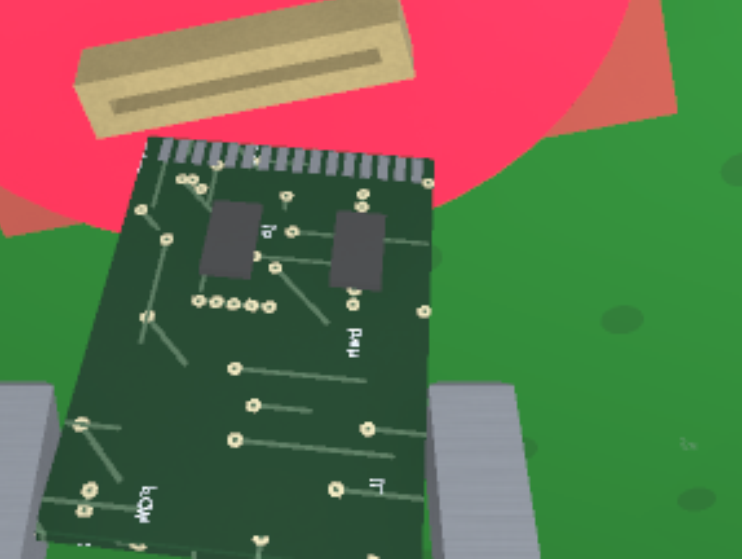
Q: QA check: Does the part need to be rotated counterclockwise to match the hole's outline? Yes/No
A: Yes
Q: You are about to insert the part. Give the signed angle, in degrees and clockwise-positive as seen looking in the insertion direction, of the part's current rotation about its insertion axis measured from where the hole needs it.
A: +15°
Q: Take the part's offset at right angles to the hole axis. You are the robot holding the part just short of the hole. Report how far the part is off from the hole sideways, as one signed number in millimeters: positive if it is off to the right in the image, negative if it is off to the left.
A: +6.1 mm
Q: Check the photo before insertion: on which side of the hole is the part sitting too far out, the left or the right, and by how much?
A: The right, 6.1 mm
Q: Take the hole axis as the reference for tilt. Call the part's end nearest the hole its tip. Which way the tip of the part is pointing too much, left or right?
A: It points too much to the right.
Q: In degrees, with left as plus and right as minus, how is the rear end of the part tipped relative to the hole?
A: +6°
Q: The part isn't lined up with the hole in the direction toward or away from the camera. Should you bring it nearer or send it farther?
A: Nearer
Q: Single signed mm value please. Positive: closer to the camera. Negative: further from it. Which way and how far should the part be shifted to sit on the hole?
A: 1.5
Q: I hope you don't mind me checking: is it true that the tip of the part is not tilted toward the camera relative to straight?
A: No
